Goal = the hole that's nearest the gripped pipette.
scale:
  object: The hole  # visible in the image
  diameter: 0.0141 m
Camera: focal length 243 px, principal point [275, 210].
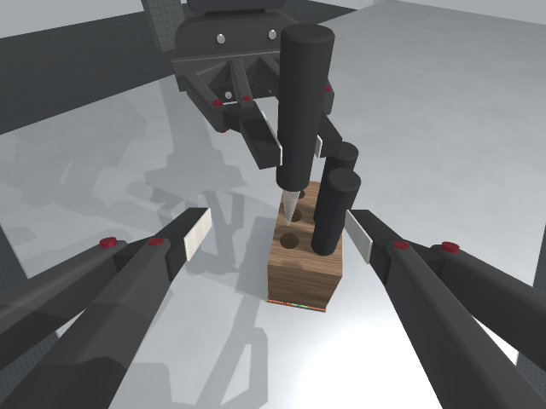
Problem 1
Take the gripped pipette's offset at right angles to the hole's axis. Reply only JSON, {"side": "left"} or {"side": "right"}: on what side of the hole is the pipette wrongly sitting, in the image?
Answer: {"side": "left"}

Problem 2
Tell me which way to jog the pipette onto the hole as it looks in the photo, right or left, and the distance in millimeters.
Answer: Right, 2.1 millimeters

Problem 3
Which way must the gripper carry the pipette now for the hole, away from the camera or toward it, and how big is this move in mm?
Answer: Away from the camera, 2.3 mm.
